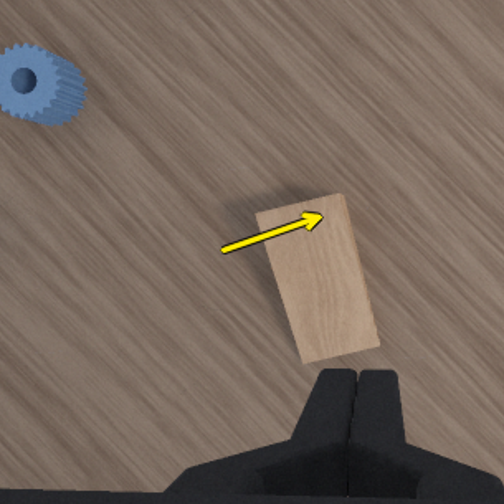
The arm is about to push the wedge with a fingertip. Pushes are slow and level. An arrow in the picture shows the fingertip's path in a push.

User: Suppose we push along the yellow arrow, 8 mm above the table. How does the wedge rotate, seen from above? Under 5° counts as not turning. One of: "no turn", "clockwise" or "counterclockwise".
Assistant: clockwise
